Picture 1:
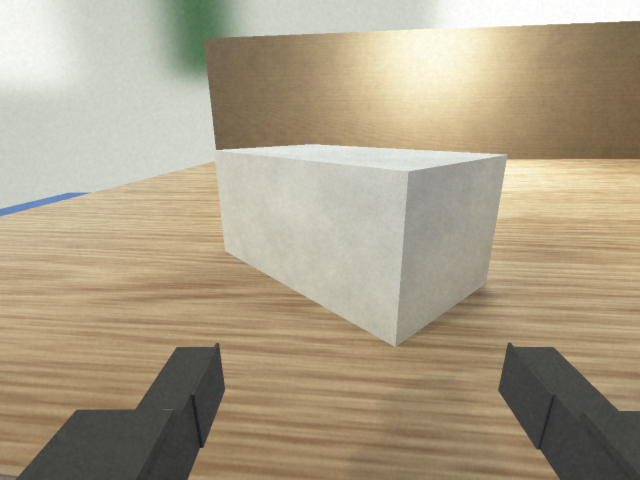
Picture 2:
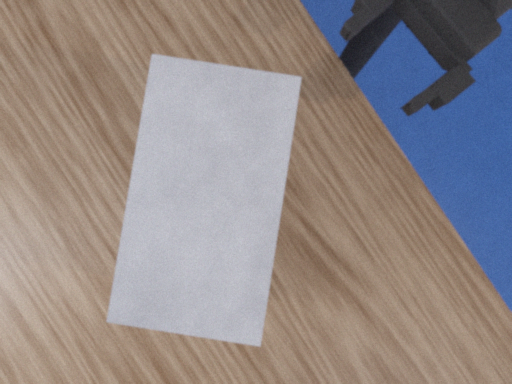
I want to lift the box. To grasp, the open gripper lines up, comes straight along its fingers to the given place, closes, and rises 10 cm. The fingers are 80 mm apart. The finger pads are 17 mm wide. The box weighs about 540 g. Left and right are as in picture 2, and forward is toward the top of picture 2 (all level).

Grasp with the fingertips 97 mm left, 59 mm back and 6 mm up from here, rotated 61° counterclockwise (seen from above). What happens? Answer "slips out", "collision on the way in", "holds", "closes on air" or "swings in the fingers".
collision on the way in
